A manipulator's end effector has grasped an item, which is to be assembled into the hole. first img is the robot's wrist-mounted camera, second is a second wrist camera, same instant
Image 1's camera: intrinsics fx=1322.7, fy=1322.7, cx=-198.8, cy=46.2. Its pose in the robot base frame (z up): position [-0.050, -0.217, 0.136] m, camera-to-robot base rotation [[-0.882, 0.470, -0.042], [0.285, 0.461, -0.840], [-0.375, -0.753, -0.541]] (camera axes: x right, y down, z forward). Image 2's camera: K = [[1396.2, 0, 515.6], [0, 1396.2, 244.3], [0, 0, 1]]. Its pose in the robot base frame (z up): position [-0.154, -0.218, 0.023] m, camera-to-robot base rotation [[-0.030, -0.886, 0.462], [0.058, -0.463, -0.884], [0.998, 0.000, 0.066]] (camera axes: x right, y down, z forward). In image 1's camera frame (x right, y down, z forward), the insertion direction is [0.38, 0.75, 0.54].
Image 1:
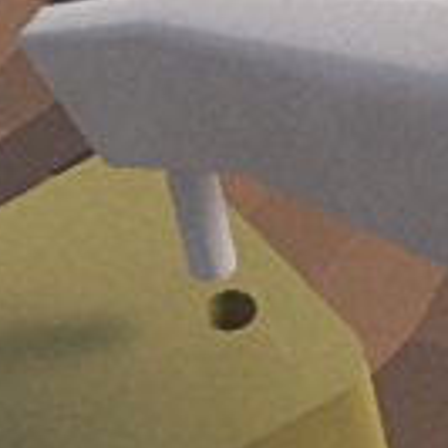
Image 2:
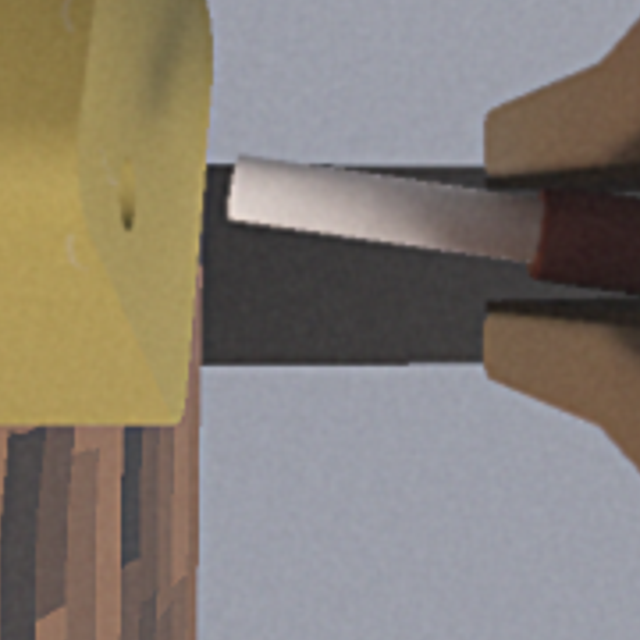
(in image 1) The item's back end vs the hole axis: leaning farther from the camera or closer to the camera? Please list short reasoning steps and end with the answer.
If it were straight, the item would be seen about 42° from end-on
It's seen about 51° from end-on
Its back end leans 51 - 42 = 9° farther from the camera, so its tip points closer to the camera
Final answer: Farther
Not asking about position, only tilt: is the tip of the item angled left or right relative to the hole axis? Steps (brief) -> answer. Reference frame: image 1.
Tip at [211, 265]
10 mm back along its center line: [197, 202]
If it were straight, that would be at [194, 211]
The difference has a component of 4.9 px right
At about 8.46 px/mm, that's 4.9 / 8.46 = 0.6 mm
Its back end leans asin(0.6 / 10) = 3° that way, so its tip points left
Final answer: Left
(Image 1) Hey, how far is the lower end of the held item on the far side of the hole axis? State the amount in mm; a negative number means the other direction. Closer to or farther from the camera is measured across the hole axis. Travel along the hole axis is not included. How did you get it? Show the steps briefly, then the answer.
Image 1: tip at [211, 265], hole at [230, 310]
Image 2: tip at [234, 186], hole at [127, 194]
Let g be the gap along the axis, d the offset away from image 1's camera, and s the offset to the right in image 1
s ≈ -0.5 mm
In image 1 it looks 5.8 mm out along the axis: 0.65 g + 0.76 d = 5.8
In image 2 it looks 9.4 mm out along the axis: 0.98 g + 0.13 d - 0.15 s = 9.4
Solving: g = 9.6 mm, d = -0.6 mm
Final answer: -0.6
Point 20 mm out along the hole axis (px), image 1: [197, 204]
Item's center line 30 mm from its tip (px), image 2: [557, 234]
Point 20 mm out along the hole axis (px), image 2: [350, 195]
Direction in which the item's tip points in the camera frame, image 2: [-0.98, -0.14, -0.12]
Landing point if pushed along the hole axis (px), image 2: [127, 186]
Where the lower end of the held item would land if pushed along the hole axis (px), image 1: [227, 314]
